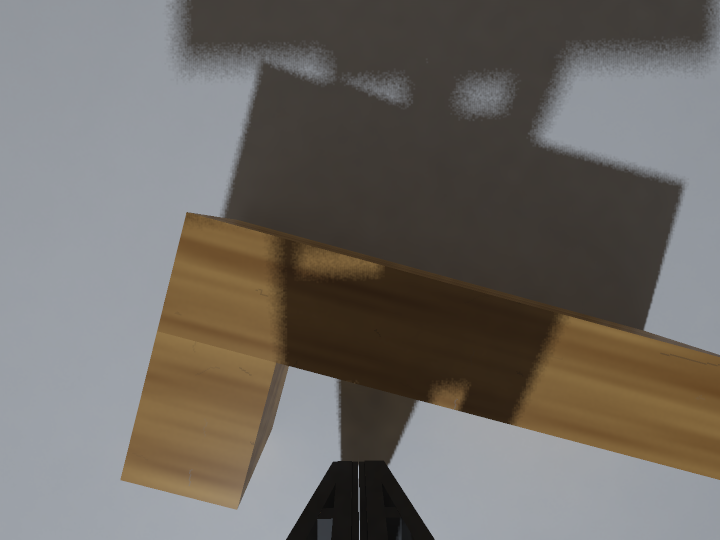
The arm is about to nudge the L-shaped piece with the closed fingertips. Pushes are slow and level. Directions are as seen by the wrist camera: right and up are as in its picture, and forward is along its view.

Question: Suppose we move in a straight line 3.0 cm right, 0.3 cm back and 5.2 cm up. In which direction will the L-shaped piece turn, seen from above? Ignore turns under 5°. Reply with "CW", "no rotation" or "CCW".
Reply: CCW

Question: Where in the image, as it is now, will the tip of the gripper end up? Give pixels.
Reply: [492, 265]

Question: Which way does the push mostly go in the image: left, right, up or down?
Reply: up

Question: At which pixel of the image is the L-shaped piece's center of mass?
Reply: [399, 343]

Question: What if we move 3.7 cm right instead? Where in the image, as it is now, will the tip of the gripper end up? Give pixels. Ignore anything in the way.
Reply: [516, 488]
